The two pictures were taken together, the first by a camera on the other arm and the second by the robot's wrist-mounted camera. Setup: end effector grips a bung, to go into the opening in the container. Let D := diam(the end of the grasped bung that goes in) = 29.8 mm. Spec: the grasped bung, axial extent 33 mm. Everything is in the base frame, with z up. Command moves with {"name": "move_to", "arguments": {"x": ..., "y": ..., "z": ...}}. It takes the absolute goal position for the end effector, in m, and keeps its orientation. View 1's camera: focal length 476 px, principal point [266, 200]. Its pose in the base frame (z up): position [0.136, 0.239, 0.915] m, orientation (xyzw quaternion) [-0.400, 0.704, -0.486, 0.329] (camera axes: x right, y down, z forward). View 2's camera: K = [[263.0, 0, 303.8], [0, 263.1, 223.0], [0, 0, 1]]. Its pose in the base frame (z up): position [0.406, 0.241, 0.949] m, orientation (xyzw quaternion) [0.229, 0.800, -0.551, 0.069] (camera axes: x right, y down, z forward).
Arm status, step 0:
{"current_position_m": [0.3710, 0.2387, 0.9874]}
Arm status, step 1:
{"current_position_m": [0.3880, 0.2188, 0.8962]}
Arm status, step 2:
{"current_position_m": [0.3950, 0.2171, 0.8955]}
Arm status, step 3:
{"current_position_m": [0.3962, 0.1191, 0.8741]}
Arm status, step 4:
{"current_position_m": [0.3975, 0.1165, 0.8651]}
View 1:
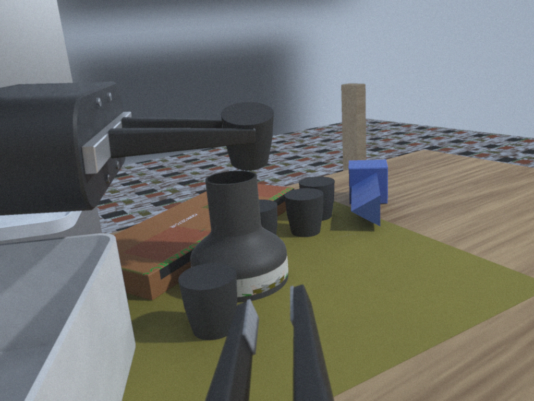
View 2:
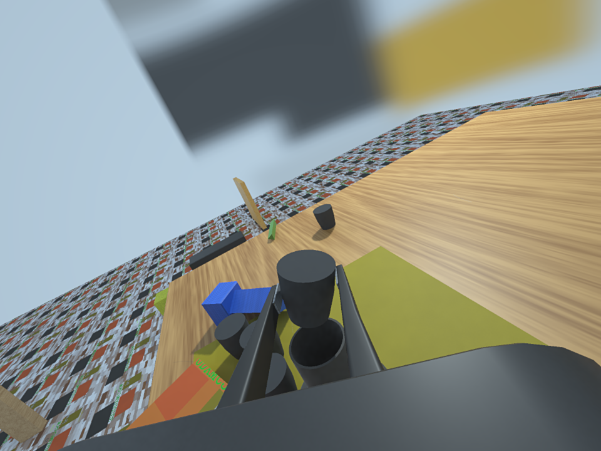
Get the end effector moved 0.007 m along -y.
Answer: {"name": "move_to", "arguments": {"x": 0.3975, "y": 0.1095, "z": 0.8651}}

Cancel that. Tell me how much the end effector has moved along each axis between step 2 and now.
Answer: [0.0025, -0.1006, -0.0304]
